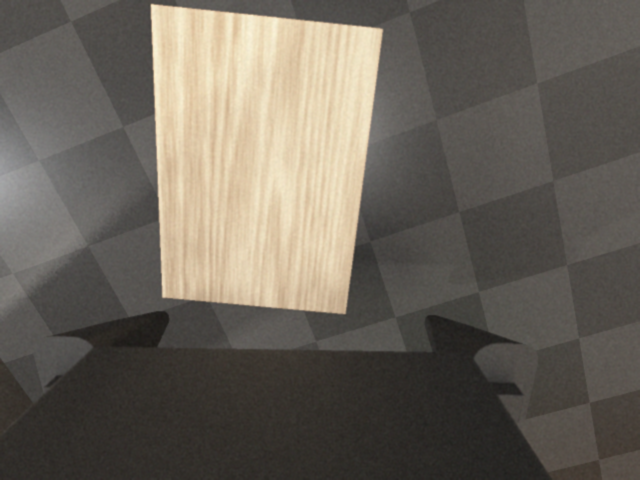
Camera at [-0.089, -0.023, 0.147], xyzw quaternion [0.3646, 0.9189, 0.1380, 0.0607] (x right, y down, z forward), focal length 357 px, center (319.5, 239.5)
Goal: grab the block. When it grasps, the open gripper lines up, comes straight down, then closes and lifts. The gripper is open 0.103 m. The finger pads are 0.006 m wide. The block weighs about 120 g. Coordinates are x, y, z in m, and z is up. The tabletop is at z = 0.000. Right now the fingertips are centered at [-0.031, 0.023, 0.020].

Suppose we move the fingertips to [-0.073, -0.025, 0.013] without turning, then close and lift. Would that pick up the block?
Yes.

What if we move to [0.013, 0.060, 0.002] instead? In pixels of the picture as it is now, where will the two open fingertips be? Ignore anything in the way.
[184, 400] and [391, 404]

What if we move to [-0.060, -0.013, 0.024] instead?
[136, 207] and [427, 210]
